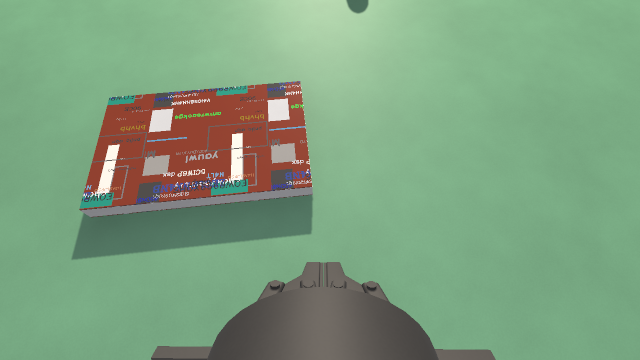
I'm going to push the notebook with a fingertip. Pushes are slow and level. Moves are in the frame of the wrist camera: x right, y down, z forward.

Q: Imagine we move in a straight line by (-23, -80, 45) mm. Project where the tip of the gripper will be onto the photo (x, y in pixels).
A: (287, 130)

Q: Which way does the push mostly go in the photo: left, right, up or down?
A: up

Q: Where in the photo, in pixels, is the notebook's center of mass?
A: (205, 143)

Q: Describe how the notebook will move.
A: It slides, and turns counterclockwise by about 25° (seen from above).

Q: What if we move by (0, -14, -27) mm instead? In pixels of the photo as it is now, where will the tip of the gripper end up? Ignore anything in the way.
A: (323, 256)

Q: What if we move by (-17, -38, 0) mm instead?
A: (290, 197)

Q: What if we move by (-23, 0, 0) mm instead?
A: (279, 271)
